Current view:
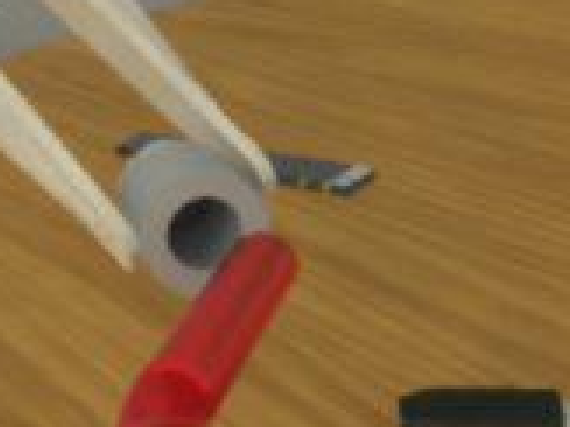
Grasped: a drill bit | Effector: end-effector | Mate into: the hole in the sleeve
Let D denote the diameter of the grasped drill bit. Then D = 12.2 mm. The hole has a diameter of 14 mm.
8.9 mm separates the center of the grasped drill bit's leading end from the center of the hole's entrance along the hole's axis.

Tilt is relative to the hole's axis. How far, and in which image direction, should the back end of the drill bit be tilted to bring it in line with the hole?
27° to the right
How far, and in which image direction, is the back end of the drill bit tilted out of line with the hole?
27° to the left
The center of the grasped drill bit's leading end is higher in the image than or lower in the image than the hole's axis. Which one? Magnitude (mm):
3 mm lower
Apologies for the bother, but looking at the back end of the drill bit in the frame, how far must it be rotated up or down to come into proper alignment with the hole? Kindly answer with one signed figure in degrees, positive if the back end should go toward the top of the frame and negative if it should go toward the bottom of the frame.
+10°
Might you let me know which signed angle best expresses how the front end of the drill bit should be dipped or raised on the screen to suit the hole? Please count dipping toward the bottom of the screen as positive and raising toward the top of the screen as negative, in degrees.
+10°
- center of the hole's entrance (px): [204, 233]
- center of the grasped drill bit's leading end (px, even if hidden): [265, 260]
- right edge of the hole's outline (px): [242, 233]
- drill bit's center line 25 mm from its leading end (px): [227, 319]
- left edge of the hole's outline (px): [166, 233]
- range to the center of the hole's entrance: 23.3 cm
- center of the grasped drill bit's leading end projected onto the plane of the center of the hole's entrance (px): [253, 248]
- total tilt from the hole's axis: 29 degrees
